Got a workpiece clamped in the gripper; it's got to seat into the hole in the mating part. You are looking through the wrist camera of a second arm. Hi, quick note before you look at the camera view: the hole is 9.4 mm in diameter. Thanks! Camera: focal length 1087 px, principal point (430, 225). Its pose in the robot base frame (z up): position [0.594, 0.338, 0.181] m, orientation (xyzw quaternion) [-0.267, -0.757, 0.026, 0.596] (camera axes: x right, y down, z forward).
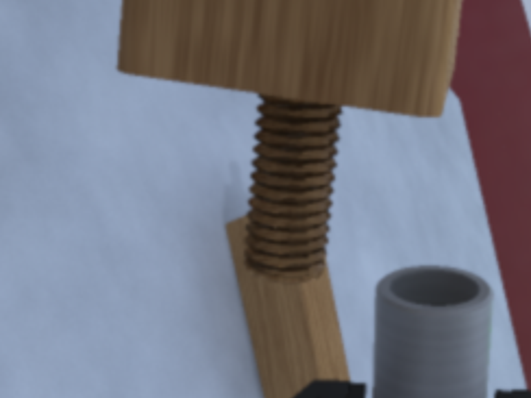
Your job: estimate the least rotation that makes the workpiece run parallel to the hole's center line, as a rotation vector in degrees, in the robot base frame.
[5, 1, 3]

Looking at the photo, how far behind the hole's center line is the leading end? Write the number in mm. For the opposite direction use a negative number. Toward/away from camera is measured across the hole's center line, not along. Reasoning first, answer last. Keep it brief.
Leading end at (283, 269), hole at (434, 287)
Gap along the axis ≈ 4.6 mm
Pushed straight in, it lands at (284, 312)
Its miss has a component of 27.6 px toward the viewer
Scale that way ≈ 4.16 px/mm
Offset = 27.6 / 4.16 = 6.6 mm
=> -6.6

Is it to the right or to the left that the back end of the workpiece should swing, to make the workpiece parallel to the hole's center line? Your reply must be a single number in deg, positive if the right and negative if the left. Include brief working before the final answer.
Leading end at (283, 269)
20 mm back along its center line: (304, 62)
If it were straight, that would be at (281, 62)
The difference has a component of 21.7 px to the right
At about 11.23 px/mm, that's 21.7 / 11.23 = 1.9 mm
Its back end leans asin(1.9 / 20) = 5° that way, so its leading end points to the left
=> -5

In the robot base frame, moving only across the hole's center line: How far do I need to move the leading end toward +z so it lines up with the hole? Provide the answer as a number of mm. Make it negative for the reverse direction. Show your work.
Move to the right ≈ 15.0 mm, along [-0.20, 0.47, 0.86]
Move away from the viewer ≈ 6.6 mm, along [-0.98, -0.06, -0.19]
z: 15.0 × 0.86 + 6.6 × -0.19 = 11.6 mm
=> 11.6

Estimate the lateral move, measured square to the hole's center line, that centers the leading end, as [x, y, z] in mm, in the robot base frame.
[-9.5, 6.6, 11.7]

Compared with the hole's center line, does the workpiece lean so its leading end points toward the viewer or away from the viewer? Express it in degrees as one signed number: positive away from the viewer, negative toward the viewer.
-2

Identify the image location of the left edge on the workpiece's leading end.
(243, 264)

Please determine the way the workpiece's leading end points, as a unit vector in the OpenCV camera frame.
[-0.13, 0.94, 0.31]
